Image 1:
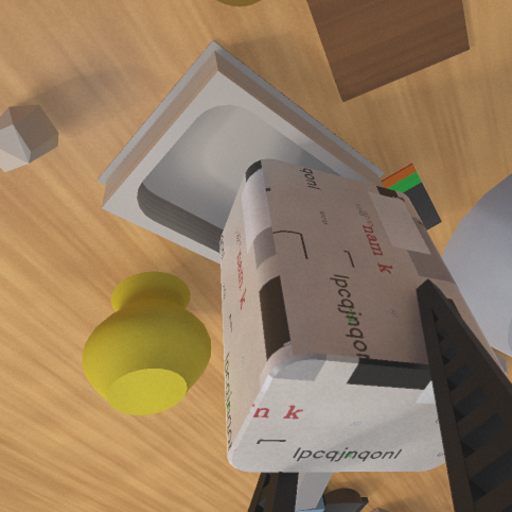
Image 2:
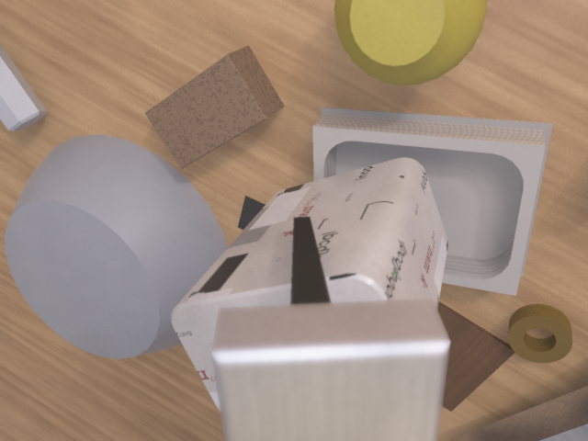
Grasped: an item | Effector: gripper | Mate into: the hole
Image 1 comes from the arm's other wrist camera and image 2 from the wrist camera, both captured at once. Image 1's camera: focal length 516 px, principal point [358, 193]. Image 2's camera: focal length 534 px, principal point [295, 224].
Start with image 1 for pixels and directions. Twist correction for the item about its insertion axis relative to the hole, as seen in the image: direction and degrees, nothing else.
clockwise 21°

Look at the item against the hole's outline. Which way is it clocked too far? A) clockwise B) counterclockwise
B

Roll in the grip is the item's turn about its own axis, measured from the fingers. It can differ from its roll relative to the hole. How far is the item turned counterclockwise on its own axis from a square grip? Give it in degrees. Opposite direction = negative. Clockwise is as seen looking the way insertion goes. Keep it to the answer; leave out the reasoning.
21

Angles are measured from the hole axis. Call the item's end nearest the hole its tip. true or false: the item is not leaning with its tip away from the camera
false

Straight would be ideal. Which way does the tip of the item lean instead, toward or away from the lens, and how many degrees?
Away from the lens, 2°

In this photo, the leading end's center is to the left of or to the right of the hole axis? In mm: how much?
16.3 mm right

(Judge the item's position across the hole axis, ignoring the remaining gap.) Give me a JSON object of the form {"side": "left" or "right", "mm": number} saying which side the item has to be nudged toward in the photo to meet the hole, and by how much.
{"side": "left", "mm": 16.3}

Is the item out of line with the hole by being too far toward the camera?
No

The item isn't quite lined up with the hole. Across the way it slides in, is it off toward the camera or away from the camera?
away

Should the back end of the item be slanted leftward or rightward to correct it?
It should be slanted rightward.
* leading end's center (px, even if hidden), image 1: [317, 223]
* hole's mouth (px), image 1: [258, 202]
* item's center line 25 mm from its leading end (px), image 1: [332, 274]
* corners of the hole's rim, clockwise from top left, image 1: [220, 90], [375, 200], [287, 285], [121, 205]
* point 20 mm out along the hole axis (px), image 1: [268, 243]
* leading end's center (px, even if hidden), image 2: [356, 223]
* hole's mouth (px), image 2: [414, 211]
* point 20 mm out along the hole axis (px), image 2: [403, 239]
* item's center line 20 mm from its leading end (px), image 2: [342, 251]
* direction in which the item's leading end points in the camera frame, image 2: [0.32, -0.45, 0.84]
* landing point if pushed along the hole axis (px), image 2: [359, 219]
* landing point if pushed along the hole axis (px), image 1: [315, 216]

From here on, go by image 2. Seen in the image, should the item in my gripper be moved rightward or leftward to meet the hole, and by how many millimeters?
Rightward, 15.9 mm

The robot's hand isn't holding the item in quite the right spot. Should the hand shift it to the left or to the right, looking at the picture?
It should shift it to the right.
